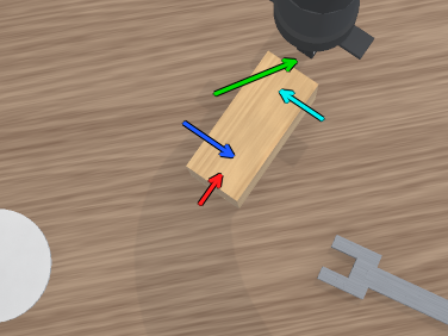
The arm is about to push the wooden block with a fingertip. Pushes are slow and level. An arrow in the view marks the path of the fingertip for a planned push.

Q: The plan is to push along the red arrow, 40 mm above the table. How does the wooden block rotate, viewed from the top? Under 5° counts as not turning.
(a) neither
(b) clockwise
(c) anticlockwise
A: a
